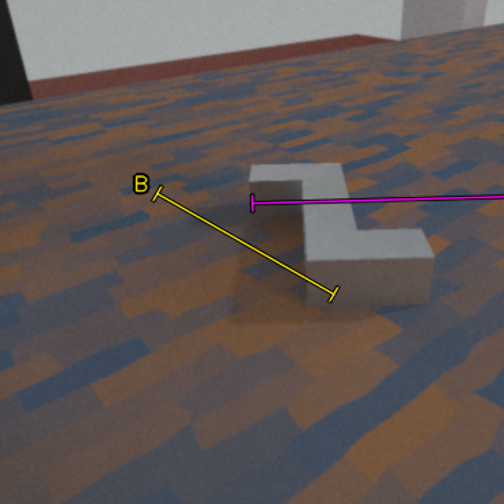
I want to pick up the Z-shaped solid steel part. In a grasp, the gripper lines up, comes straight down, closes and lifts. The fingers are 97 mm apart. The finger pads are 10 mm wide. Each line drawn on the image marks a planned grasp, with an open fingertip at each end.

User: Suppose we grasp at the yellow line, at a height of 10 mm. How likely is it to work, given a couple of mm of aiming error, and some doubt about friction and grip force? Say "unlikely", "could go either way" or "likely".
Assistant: unlikely
